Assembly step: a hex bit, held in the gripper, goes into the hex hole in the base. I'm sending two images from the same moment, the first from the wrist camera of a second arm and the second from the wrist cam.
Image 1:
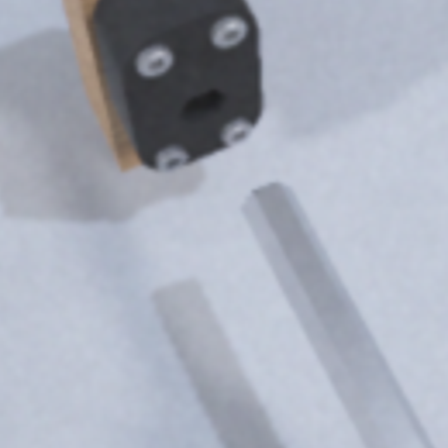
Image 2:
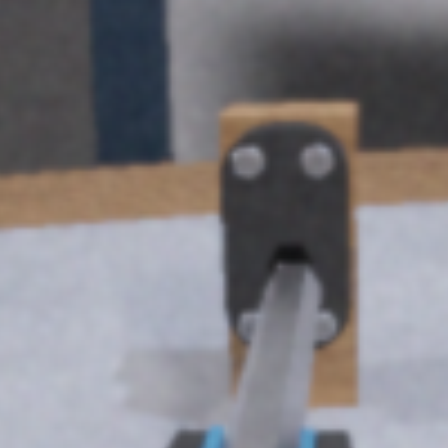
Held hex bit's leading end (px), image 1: [264, 195]
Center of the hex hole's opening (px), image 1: [203, 106]
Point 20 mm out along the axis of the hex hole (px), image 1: [253, 203]
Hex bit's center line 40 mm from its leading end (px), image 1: [381, 414]
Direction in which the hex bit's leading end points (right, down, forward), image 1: [-0.45, -0.74, 0.50]
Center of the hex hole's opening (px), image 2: [290, 266]
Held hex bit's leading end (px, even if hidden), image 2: [293, 287]
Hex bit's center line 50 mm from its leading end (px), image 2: [269, 410]
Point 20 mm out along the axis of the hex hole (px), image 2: [283, 298]
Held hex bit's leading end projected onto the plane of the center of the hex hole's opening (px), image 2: [300, 255]
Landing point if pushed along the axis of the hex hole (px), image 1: [212, 96]
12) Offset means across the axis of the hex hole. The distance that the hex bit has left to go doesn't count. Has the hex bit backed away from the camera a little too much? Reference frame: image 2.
No
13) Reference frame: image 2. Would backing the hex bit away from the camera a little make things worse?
No
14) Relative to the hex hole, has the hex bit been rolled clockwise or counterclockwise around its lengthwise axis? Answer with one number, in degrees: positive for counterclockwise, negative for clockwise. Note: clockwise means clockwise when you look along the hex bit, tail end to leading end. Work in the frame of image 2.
-1
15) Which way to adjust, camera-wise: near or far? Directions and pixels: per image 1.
Far.
